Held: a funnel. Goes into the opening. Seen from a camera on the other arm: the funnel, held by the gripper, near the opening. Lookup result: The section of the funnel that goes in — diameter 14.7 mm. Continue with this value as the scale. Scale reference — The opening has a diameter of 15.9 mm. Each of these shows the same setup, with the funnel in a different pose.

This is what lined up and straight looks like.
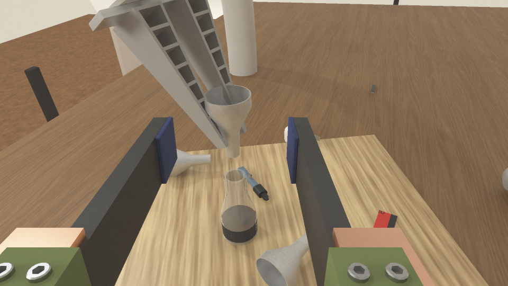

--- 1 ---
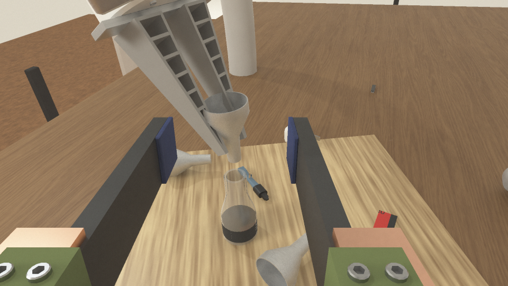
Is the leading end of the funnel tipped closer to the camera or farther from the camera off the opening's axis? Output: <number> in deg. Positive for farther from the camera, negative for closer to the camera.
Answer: 0
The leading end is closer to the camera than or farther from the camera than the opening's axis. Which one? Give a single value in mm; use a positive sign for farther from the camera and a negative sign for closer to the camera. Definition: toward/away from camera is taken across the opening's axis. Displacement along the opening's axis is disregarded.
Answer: 1.4
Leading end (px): (234, 158)
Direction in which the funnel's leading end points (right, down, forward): [0.10, 0.82, 0.56]

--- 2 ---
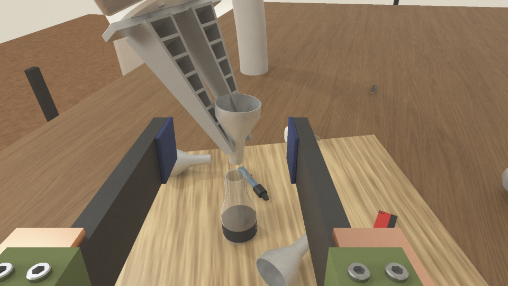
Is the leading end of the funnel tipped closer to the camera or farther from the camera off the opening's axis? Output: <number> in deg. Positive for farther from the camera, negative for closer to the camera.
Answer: -2
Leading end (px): (235, 161)
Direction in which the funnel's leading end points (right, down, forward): [-0.06, 0.85, 0.52]

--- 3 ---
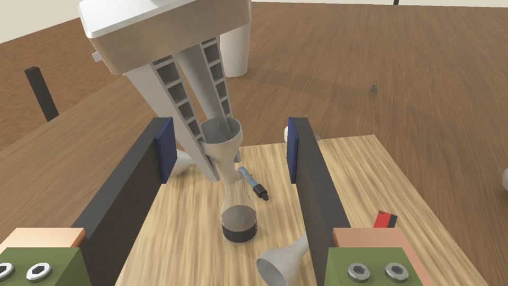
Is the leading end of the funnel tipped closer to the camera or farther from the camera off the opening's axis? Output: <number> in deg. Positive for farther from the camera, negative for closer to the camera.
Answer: 4
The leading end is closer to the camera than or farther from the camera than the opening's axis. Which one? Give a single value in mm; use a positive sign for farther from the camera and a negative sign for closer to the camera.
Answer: -6.9
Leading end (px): (229, 180)
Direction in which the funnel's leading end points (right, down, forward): [0.11, 0.78, 0.62]

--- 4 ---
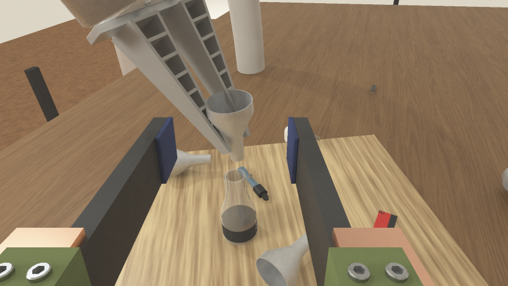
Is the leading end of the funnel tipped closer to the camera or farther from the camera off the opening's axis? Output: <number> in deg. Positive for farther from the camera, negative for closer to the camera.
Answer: 3
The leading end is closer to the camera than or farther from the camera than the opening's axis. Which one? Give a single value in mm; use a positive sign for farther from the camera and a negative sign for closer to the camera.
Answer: -1.3
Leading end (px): (237, 157)
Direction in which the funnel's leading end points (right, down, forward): [0.08, 0.79, 0.61]

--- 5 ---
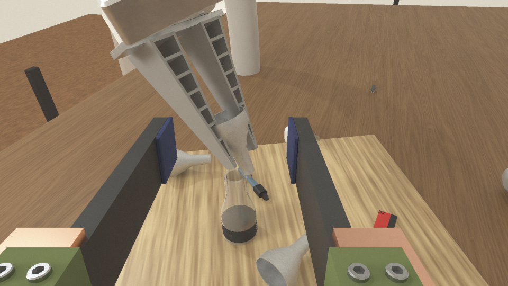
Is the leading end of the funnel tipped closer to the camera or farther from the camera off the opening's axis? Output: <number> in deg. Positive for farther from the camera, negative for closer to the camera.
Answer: -12
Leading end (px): (248, 171)
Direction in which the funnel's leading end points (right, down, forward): [0.36, 0.86, 0.37]

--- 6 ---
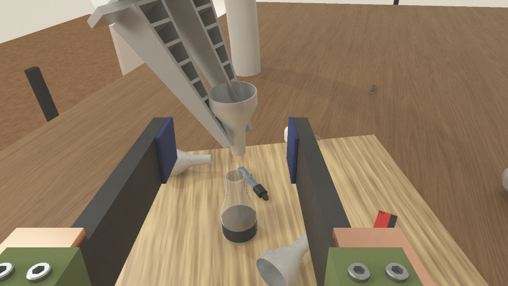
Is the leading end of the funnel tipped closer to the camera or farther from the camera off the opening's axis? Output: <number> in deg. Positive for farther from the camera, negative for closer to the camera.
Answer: 1
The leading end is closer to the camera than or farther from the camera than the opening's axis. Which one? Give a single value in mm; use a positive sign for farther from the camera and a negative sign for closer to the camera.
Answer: -5.5
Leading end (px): (238, 152)
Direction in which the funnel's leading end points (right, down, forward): [0.06, 0.81, 0.58]

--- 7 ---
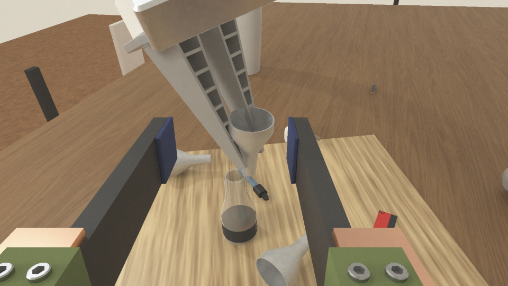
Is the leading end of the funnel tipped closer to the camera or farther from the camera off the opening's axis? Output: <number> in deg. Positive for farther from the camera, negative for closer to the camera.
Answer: 4
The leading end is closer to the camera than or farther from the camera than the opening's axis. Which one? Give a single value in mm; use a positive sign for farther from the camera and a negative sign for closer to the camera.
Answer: -3.0
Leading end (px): (248, 171)
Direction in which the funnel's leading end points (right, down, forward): [-0.04, 0.79, 0.61]
